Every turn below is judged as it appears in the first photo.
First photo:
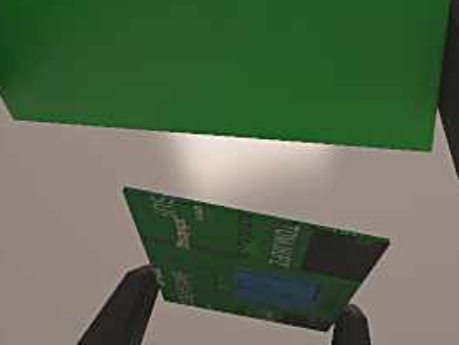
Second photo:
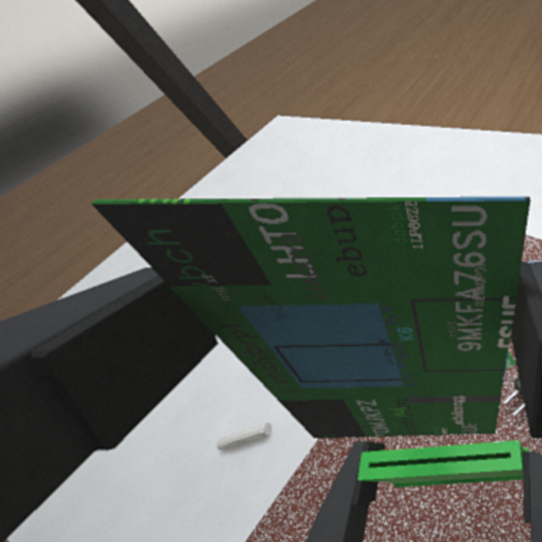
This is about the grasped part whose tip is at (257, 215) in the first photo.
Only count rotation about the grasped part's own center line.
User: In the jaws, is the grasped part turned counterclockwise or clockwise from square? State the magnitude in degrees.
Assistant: 0.0°
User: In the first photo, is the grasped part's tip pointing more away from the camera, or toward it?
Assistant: Toward
